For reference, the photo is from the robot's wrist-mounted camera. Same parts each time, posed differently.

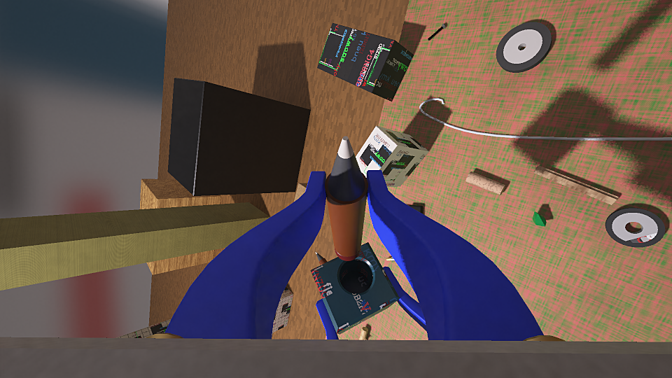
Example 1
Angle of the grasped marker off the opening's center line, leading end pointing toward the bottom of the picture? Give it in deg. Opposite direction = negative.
1
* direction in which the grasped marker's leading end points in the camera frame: [0.04, 0.51, 0.86]

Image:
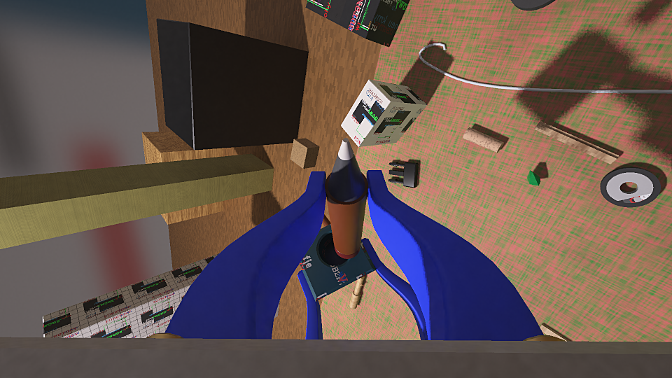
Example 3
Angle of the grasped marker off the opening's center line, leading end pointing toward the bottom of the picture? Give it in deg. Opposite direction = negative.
11
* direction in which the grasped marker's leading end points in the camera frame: [0.04, 0.49, 0.87]

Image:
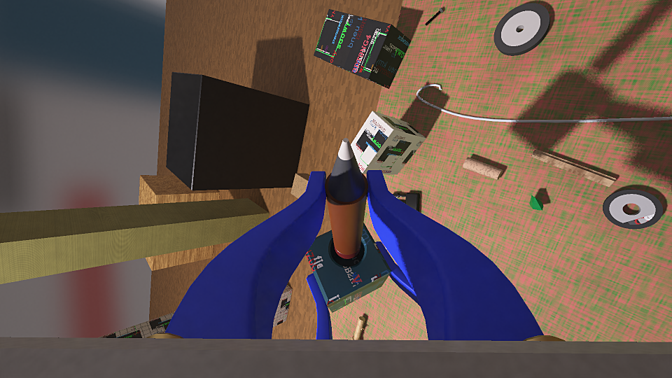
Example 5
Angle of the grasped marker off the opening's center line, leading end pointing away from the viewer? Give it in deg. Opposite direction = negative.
0
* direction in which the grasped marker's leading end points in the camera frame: [0.04, 0.49, 0.87]

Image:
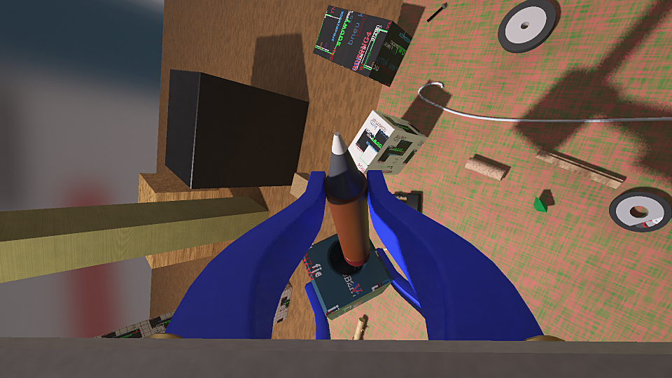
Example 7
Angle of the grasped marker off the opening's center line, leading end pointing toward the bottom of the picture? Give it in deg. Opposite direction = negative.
5
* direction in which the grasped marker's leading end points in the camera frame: [0.12, 0.55, 0.83]

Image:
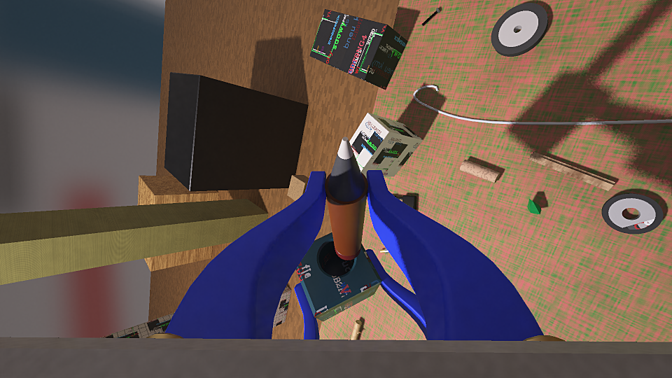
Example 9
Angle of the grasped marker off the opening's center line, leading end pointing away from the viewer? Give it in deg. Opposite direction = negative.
-1
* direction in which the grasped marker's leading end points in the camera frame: [0.05, 0.50, 0.86]

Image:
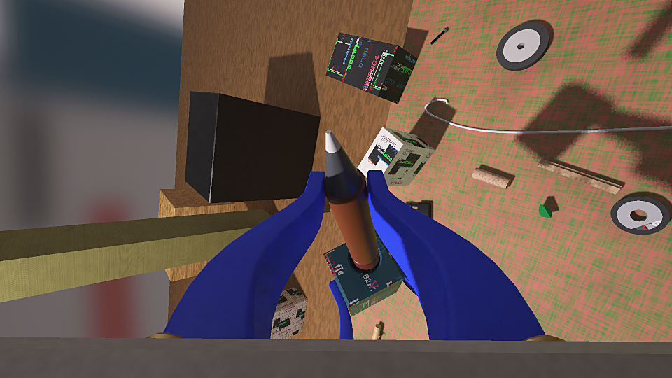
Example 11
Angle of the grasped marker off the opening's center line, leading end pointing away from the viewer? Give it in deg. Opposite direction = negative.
-4
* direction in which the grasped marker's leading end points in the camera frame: [0.20, 0.57, 0.80]
